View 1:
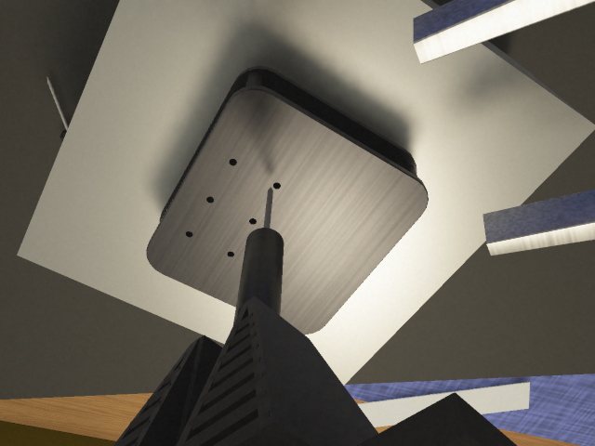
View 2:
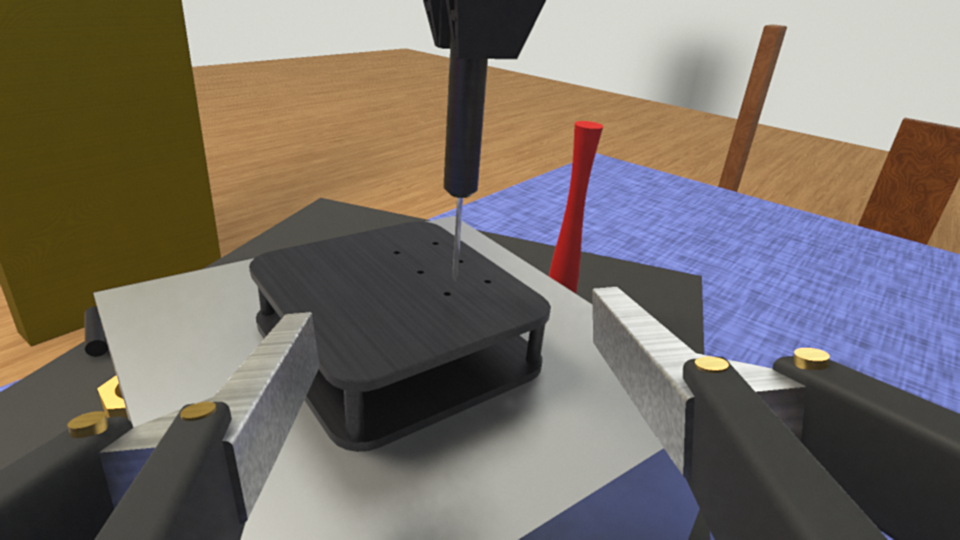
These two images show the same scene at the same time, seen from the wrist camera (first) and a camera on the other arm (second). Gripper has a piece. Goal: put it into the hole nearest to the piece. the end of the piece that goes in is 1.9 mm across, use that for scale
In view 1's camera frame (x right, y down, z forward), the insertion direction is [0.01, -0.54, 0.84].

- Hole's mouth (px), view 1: (276, 185)
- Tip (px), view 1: (270, 187)
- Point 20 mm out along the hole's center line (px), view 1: (274, 216)
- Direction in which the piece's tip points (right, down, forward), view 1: [0.01, -0.54, 0.84]
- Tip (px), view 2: (454, 282)
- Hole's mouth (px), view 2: (447, 293)
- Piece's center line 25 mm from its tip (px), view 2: (459, 212)
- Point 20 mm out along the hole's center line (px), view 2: (450, 239)
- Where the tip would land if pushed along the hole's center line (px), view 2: (453, 292)
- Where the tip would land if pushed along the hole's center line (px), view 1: (271, 181)
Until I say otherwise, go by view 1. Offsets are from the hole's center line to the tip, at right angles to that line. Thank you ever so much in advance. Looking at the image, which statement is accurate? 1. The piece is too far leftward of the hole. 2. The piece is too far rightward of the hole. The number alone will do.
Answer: 1
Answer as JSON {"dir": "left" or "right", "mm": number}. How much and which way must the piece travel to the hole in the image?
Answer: {"dir": "right", "mm": 2.0}
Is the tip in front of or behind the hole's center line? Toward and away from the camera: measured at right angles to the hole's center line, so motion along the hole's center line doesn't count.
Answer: In front
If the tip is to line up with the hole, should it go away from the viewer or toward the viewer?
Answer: Away
